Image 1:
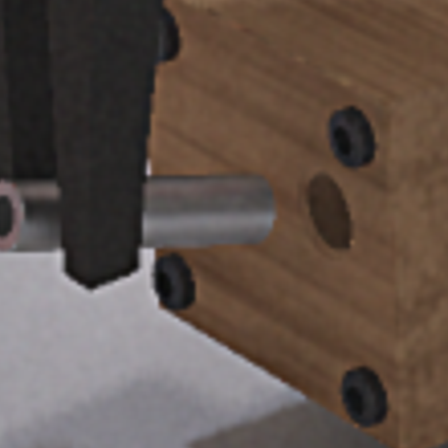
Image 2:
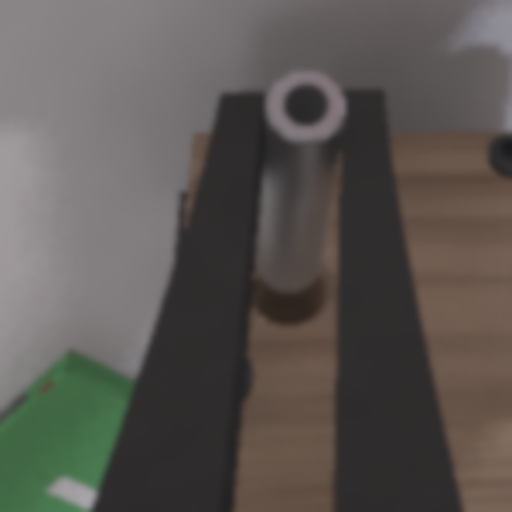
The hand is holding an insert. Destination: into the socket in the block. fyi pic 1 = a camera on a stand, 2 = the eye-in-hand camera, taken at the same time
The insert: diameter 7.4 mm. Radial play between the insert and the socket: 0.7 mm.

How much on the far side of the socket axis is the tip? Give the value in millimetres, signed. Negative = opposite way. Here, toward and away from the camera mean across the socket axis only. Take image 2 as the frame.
-4

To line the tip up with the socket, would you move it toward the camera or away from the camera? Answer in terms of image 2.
away

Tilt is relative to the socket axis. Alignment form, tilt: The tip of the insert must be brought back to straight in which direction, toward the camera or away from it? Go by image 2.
The tip must be brought back 16° toward the camera.

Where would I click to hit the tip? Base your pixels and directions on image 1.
[254, 208]

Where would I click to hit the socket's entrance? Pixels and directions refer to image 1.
[324, 213]

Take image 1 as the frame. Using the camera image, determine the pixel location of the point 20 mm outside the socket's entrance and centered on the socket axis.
[164, 267]

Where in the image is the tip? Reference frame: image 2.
[289, 257]

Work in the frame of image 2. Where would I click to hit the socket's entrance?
[289, 287]

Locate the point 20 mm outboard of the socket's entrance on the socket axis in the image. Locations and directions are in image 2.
[300, 157]

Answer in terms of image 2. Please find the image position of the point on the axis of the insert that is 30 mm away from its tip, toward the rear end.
[305, 111]

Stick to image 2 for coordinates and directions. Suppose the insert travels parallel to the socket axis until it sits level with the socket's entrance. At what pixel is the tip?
[284, 315]

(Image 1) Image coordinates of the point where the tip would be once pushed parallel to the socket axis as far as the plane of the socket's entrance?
[325, 184]
